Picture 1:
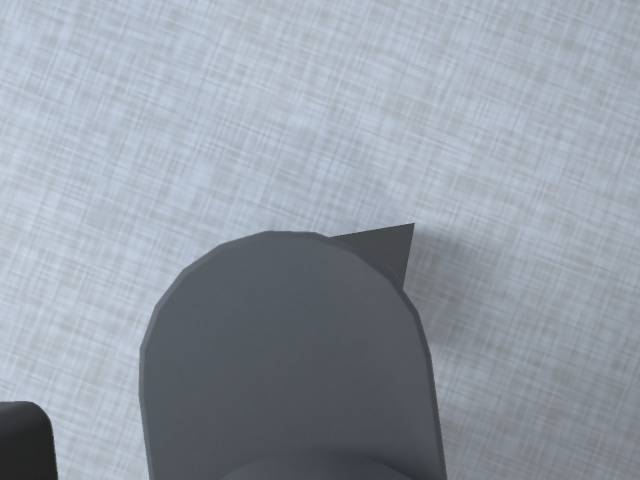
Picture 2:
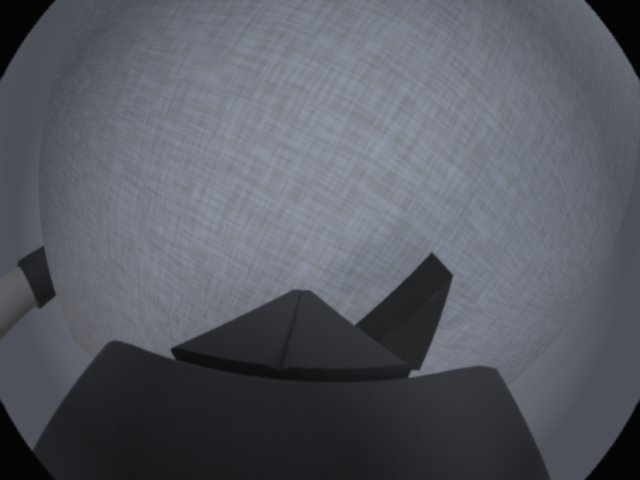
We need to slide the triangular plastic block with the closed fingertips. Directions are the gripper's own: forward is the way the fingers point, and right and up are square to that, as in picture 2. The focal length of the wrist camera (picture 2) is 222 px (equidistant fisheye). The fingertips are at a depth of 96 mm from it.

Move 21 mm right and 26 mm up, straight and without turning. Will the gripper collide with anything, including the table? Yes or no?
No
